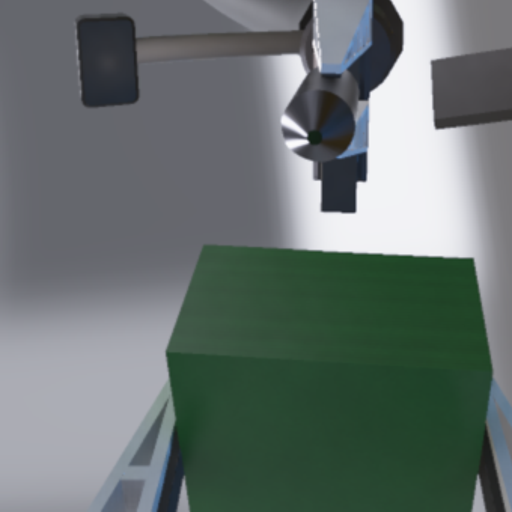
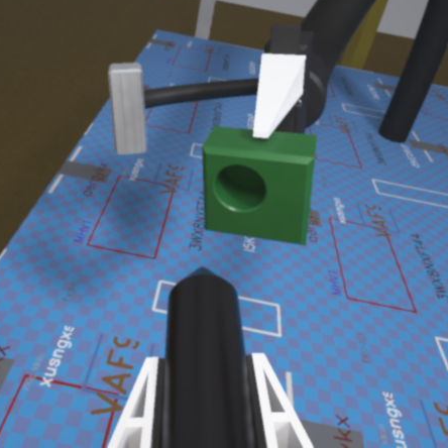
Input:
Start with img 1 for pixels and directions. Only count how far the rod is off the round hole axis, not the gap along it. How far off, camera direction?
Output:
1.1 mm too far from the camera.
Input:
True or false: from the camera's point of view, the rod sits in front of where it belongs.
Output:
False
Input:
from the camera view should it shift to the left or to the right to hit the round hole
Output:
to the right
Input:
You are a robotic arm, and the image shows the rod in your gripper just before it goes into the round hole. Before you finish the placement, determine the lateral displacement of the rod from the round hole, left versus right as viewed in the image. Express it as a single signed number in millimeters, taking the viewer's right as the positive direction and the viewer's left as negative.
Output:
-5.3 mm
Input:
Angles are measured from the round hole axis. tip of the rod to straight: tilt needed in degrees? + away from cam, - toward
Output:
+17°
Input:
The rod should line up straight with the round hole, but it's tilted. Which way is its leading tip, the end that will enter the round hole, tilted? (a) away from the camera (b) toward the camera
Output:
b
